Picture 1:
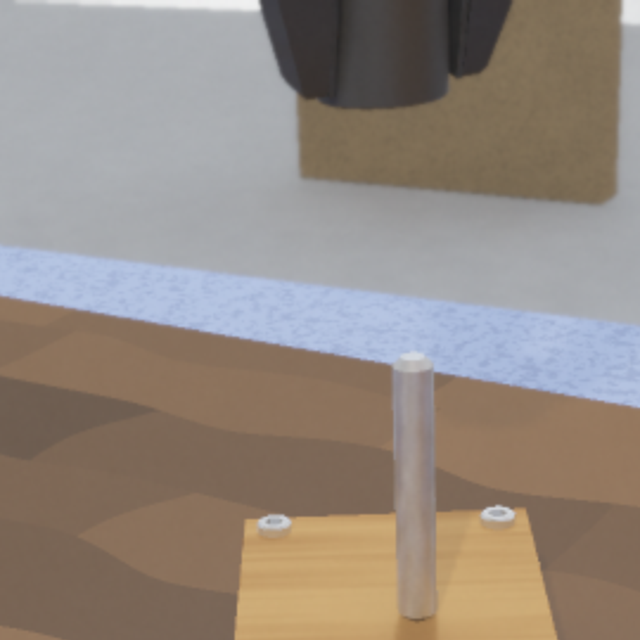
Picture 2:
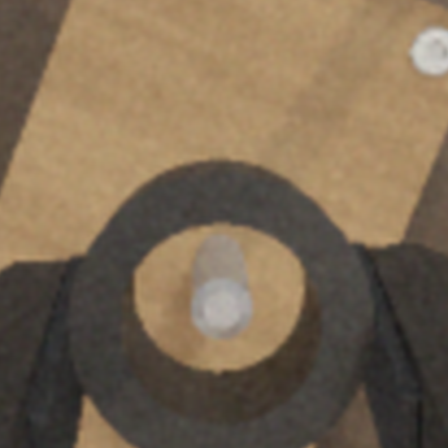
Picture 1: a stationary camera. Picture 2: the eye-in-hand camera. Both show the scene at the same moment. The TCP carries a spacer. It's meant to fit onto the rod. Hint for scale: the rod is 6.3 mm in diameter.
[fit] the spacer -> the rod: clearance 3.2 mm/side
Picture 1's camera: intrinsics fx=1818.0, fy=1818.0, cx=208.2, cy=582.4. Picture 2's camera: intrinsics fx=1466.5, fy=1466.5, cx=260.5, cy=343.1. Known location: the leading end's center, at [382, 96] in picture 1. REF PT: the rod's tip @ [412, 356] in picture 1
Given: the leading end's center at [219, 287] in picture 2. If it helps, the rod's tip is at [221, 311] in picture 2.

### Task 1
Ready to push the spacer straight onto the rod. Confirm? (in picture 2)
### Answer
No. Move the spacer 7.7 mm down in the image. Then slide it straight on.

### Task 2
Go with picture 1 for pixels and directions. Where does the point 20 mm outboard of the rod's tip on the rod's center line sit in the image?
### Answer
[410, 225]

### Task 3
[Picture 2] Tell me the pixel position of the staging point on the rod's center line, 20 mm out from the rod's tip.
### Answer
[223, 347]

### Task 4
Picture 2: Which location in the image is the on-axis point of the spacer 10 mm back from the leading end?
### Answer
[220, 306]

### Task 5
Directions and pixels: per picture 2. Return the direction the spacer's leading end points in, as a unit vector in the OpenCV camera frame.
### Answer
[-0.04, -0.17, 0.99]

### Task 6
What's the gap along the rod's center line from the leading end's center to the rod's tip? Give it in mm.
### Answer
37.3 mm

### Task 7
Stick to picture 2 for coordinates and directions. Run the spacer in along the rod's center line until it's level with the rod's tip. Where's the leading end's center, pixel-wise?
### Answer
[216, 234]

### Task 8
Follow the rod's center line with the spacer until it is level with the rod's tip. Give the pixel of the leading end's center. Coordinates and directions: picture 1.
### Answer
[388, 342]

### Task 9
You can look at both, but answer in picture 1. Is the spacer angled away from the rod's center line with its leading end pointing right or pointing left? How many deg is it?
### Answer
0°
